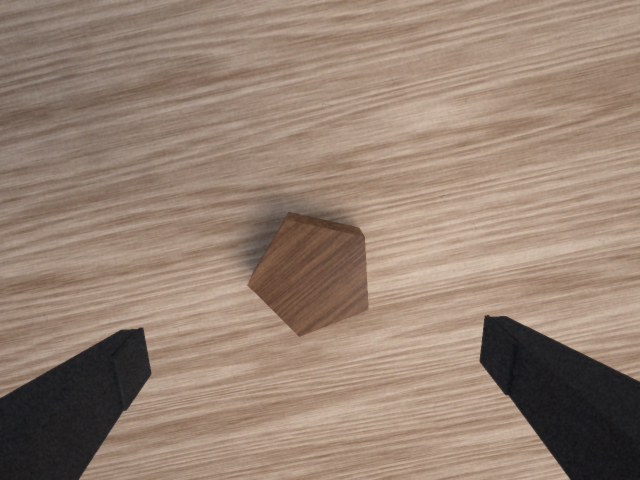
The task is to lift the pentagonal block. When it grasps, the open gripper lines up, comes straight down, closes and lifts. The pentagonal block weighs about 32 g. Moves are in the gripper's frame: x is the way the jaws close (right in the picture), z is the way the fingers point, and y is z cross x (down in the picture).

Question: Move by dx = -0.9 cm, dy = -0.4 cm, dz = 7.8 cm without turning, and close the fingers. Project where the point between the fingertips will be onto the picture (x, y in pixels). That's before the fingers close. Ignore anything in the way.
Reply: (296, 255)

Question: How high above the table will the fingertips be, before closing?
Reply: 1.2 cm

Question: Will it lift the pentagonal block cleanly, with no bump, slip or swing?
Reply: Yes.
